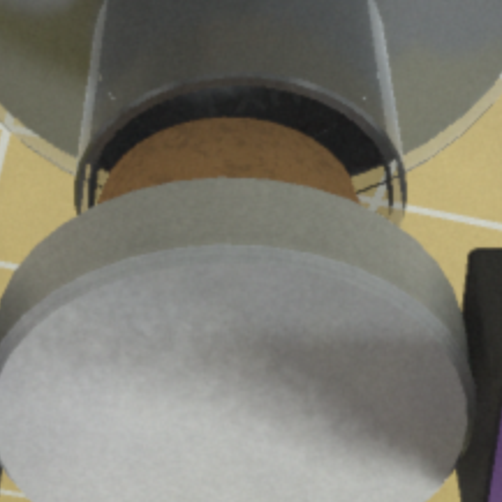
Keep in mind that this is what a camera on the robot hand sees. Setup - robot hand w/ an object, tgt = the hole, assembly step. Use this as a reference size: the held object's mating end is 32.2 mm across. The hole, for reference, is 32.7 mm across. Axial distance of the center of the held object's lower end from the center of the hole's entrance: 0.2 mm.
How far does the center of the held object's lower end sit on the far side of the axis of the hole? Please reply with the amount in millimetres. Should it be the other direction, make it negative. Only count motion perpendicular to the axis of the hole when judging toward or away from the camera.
1.7

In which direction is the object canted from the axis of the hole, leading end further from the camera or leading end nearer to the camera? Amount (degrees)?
0°

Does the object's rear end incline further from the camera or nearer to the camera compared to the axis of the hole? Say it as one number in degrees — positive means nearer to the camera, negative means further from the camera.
0

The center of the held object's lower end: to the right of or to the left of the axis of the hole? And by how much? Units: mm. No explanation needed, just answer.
1.2 mm left

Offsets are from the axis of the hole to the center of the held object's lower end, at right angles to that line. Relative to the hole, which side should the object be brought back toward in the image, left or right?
Right

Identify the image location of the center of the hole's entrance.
x=240, y=202

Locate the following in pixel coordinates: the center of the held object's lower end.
x=229, y=215

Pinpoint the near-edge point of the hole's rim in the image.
x=240, y=85

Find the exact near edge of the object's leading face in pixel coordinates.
x=228, y=117

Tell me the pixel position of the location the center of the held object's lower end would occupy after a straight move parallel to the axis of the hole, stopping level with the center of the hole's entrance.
x=229, y=214

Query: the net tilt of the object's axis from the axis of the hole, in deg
0
